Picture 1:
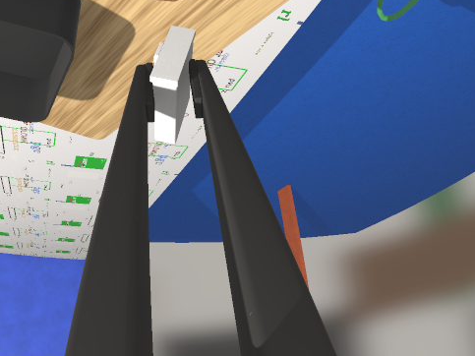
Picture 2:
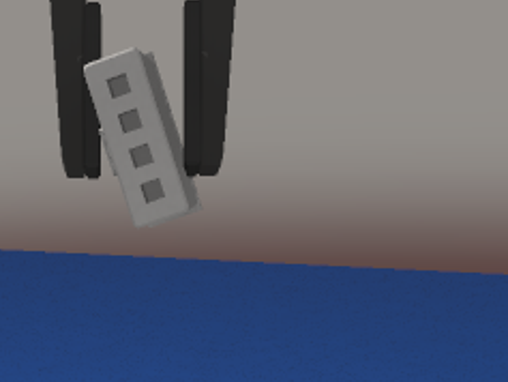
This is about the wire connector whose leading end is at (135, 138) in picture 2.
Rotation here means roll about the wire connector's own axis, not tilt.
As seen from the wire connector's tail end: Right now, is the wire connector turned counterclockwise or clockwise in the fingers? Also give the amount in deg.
18 deg clockwise
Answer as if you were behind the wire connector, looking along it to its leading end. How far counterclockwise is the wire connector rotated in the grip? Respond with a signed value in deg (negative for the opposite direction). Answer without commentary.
-18
